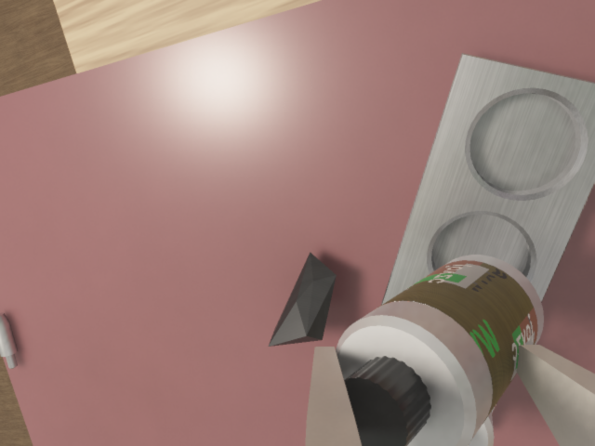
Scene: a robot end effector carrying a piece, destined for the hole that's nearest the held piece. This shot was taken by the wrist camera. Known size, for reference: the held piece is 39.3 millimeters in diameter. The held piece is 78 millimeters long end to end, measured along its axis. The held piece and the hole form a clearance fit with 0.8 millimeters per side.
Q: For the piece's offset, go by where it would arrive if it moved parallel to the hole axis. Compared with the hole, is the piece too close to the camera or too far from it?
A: Too far
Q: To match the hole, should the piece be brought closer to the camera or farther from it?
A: Closer
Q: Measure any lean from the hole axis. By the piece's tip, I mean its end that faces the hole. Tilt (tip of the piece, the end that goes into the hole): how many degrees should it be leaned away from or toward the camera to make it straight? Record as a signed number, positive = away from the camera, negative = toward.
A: -4°
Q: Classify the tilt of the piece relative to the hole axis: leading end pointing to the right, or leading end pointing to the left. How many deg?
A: 20° right
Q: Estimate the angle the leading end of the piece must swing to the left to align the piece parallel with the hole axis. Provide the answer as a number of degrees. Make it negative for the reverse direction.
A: 20
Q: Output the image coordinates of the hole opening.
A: (479, 260)
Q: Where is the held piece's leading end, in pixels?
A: (484, 307)
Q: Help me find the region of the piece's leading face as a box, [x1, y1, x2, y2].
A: [436, 259, 538, 355]
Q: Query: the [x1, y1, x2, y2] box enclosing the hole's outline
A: [431, 215, 531, 304]
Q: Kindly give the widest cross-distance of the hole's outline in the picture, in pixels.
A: 100
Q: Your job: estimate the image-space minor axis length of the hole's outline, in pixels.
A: 89
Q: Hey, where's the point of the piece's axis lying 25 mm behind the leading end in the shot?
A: (456, 333)
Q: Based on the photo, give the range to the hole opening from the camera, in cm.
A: 22.4 cm
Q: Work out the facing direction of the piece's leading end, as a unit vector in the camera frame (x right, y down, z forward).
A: [0.63, -0.19, 0.75]
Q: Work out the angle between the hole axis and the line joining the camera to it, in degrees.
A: 18
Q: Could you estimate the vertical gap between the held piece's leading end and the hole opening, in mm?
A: 45
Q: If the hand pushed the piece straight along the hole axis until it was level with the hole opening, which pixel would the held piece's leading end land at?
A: (479, 266)
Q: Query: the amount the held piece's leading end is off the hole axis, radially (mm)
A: 2
